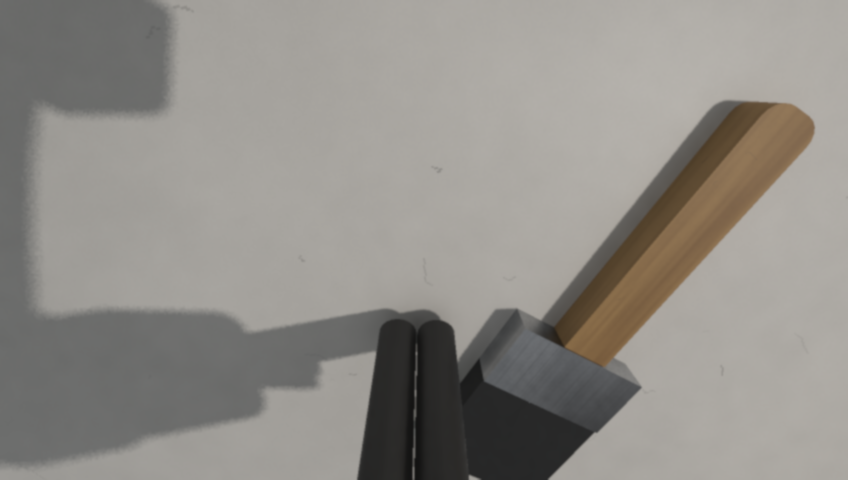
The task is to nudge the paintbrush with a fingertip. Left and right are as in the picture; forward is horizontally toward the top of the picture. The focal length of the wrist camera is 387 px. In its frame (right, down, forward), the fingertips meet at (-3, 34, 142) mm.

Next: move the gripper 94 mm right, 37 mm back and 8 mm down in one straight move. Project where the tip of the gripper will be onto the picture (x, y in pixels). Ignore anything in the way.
(640, 394)

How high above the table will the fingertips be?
-3 mm

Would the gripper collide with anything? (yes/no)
yes
